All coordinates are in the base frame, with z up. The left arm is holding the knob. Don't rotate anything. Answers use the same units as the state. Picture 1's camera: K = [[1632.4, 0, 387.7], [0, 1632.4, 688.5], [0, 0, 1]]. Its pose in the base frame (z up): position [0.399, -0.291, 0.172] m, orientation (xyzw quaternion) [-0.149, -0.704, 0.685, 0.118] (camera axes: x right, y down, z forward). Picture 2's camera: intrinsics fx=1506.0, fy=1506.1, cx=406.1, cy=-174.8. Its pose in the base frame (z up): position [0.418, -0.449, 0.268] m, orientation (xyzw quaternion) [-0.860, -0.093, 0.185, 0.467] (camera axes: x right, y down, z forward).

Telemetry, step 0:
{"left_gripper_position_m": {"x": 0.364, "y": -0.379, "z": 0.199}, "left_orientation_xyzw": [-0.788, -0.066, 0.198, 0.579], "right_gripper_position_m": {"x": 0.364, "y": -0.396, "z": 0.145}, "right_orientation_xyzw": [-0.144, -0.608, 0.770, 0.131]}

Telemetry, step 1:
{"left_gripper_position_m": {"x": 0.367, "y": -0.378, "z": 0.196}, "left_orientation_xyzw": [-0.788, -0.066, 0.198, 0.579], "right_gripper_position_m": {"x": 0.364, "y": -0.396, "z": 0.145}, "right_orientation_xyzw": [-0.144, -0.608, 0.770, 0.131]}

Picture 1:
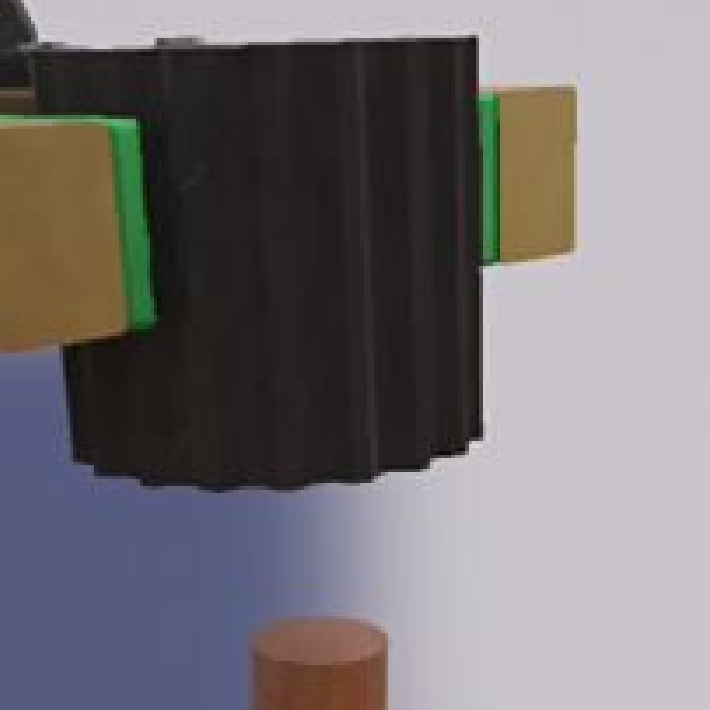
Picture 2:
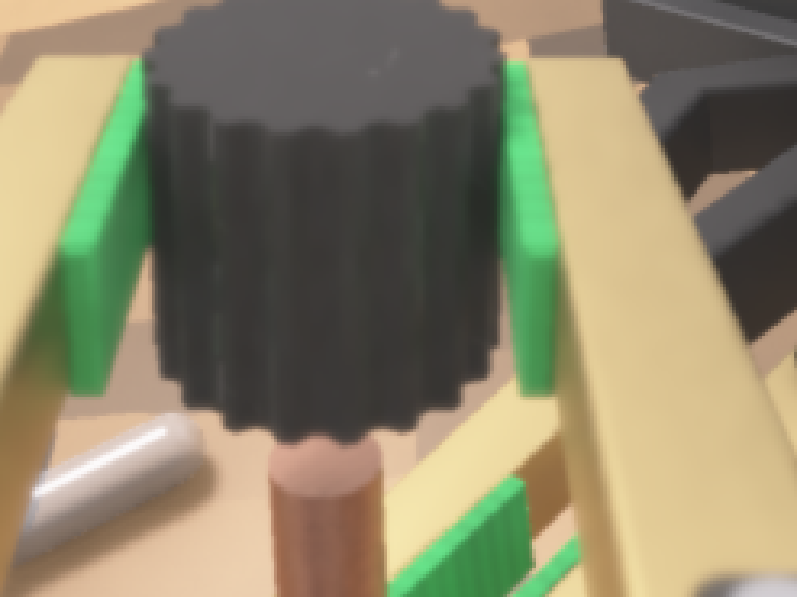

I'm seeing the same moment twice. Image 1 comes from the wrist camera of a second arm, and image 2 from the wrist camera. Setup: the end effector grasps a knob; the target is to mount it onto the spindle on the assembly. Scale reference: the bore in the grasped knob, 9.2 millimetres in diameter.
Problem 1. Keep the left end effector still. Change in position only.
{"x": 0.000, "y": 0.000, "z": 0.000}
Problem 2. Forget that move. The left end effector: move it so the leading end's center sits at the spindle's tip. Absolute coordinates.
{"x": 0.364, "y": -0.380, "z": 0.184}
